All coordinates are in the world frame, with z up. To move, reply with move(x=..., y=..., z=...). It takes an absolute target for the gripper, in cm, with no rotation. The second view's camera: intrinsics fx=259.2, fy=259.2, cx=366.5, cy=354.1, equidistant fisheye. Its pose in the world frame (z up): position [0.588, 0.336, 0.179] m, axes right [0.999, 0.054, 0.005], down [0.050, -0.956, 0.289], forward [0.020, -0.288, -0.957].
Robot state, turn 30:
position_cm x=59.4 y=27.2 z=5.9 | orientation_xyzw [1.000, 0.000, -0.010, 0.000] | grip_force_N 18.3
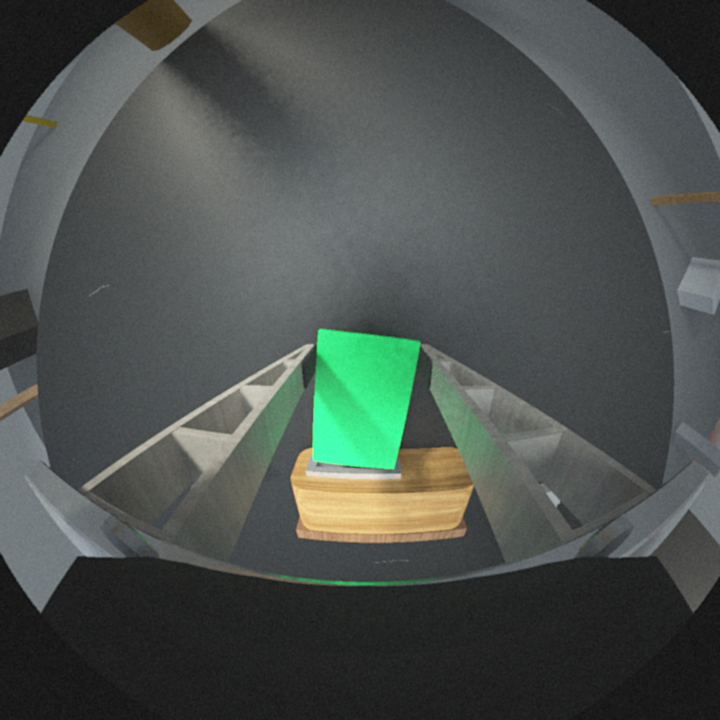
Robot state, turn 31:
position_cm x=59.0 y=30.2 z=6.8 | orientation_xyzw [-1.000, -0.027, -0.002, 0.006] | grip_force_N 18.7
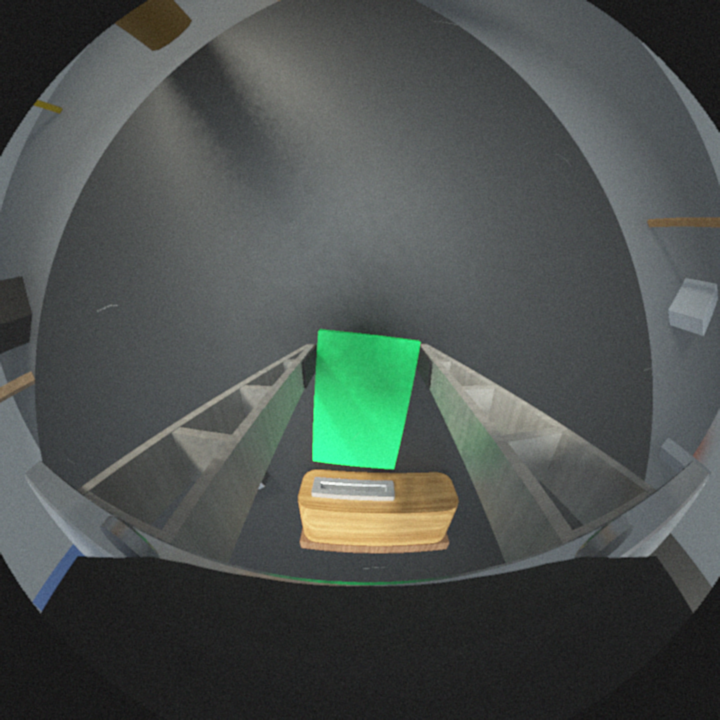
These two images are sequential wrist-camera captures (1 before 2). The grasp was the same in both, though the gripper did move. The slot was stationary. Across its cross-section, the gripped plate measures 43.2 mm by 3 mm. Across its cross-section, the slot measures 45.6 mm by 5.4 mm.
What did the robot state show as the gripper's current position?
x=59.0 y=30.2 z=6.8
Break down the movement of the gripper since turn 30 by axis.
x=-0.4 y=3.0 z=0.9
